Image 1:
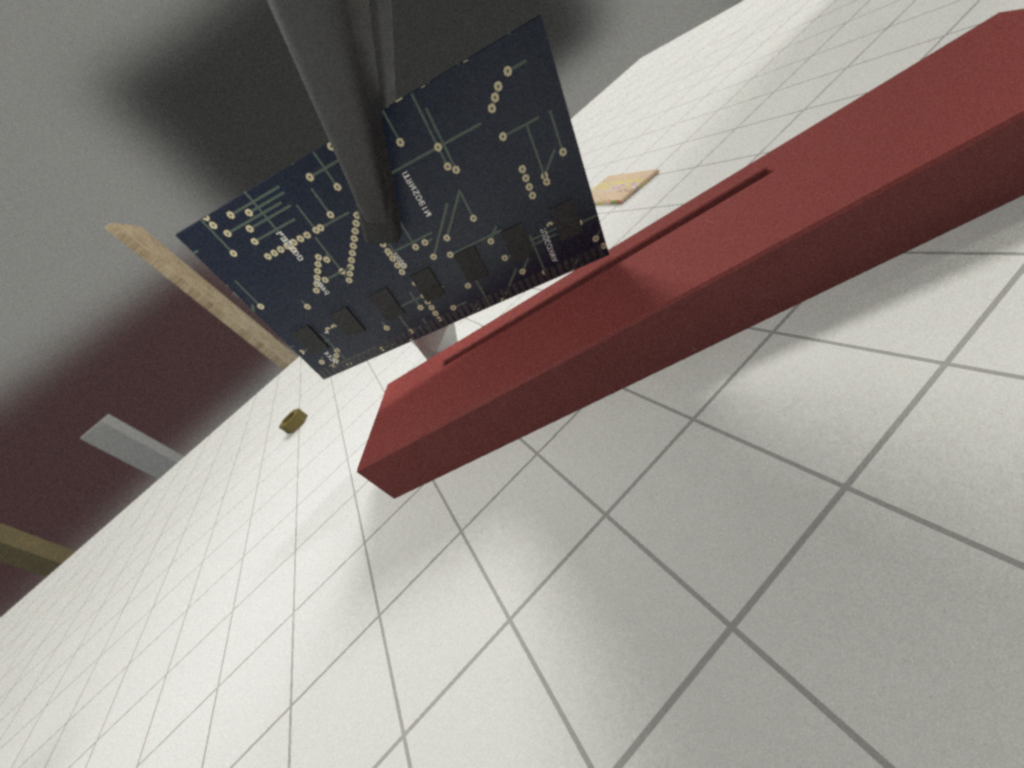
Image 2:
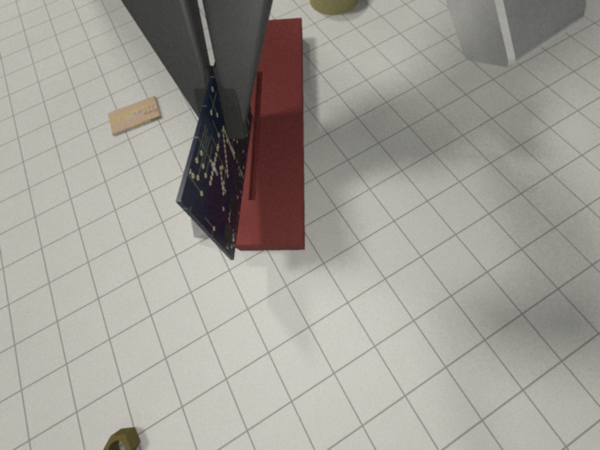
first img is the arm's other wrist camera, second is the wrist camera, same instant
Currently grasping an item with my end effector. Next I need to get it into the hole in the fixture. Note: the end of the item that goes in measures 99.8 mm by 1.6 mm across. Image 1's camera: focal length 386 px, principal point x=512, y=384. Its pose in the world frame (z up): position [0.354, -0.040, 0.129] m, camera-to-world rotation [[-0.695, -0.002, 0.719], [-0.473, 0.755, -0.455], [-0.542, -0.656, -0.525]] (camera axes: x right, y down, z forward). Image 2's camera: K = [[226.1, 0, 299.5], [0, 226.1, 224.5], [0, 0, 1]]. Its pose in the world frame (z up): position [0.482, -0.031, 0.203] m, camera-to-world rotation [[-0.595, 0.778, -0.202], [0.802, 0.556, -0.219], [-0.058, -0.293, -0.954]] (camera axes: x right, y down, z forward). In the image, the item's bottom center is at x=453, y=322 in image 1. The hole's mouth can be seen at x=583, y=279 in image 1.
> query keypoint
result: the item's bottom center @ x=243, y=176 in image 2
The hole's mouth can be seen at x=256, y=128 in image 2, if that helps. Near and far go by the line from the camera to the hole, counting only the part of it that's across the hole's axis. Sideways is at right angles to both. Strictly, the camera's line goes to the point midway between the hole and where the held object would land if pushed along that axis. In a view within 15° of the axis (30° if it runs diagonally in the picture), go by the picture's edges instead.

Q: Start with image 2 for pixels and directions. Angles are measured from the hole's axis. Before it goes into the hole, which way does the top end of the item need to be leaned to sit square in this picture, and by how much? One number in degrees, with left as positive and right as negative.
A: 7°
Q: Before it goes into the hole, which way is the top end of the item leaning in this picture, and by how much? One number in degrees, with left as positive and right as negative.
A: -7°
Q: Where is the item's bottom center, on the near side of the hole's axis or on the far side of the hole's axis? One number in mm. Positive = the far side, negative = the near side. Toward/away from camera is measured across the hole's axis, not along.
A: -35.5
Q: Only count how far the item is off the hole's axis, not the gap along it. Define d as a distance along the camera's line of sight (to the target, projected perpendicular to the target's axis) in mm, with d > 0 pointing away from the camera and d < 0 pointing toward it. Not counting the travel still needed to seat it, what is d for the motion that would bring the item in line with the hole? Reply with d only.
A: 35.5
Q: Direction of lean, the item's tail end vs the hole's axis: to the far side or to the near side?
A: Far side
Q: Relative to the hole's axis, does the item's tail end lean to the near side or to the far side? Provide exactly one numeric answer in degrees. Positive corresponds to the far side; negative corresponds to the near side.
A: 7
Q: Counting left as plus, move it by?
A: -19.0 mm
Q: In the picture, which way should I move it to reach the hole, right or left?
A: right
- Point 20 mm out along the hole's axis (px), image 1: x=549, y=217
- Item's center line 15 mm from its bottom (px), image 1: x=427, y=281
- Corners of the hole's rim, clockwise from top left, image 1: x=445, y=359, x=763, y=169, x=771, y=171, x=444, y=365
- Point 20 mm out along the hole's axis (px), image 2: x=247, y=104
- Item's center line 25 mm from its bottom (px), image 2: x=231, y=143
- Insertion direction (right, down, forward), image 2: [0.06, 0.29, 0.95]
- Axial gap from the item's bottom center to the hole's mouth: 8.7 mm
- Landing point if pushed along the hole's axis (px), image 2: x=247, y=183
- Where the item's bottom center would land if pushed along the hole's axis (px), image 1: x=470, y=342
